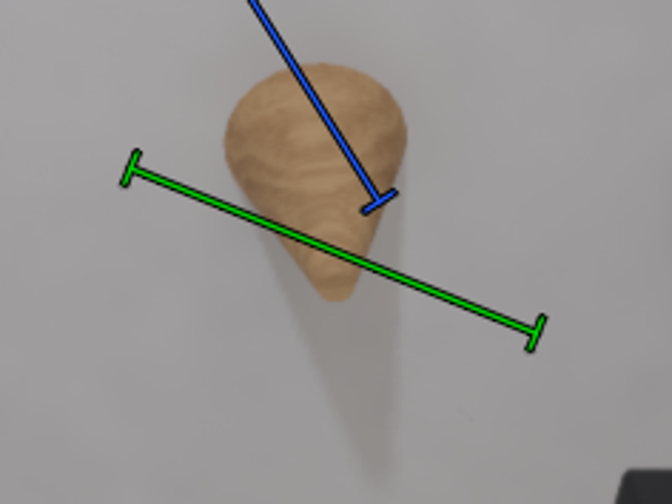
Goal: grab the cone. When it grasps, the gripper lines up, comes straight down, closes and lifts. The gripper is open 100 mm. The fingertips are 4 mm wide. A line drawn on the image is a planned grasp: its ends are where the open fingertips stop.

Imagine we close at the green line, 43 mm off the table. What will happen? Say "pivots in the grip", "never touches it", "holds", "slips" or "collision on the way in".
holds
